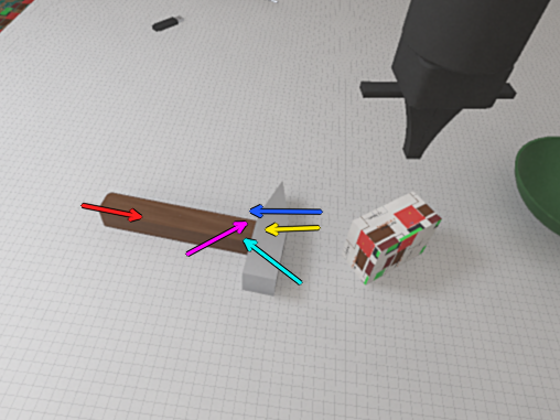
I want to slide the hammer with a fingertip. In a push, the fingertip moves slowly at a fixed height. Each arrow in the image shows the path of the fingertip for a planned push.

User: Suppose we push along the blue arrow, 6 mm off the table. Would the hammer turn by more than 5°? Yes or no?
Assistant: Yes
